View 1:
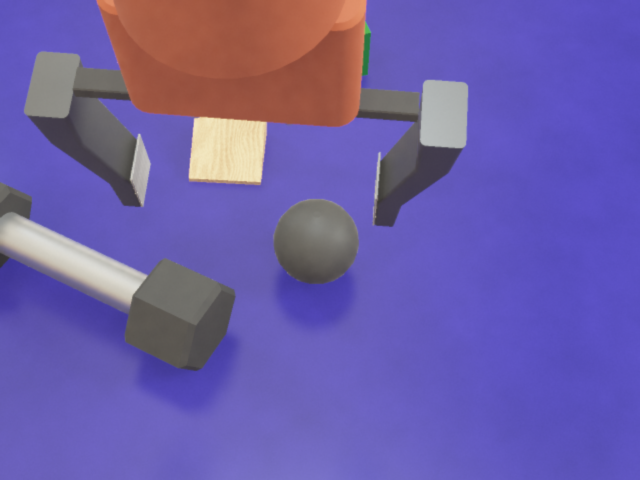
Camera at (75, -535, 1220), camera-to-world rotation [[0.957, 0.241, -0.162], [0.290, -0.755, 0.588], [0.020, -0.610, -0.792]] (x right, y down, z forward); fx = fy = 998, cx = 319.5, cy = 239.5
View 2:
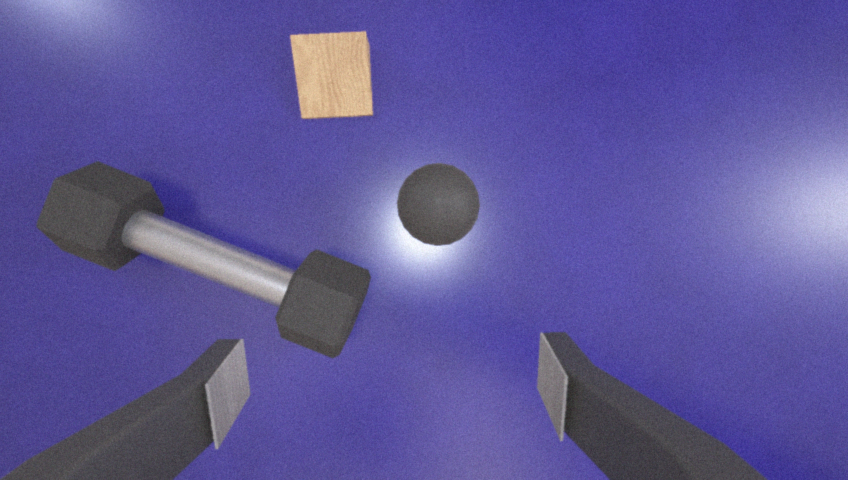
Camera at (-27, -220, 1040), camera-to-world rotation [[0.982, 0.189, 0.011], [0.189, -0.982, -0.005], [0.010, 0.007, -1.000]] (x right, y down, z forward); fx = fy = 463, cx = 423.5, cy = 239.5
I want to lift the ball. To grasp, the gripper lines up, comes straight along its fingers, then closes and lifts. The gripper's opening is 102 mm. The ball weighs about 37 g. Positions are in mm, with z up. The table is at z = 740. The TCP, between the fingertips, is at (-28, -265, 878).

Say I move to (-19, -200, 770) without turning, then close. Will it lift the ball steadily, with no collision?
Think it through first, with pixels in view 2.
Open fingertips: (351, 208) and (526, 205)
Their height above the table: 30 mm
Way in: clear.
The fingers overlap it by 19 mm from their tips.
Width at the pads: 46 mm
Once gripped, the pads press on it about 10° from head-on.
Weight: about 37 g
Center of mass: (438, 204)
The pads can hold that.
Answer: Yes

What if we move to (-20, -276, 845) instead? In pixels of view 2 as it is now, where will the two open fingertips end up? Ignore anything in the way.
(288, 373) and (530, 368)

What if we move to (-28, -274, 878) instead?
(242, 391) and (533, 384)
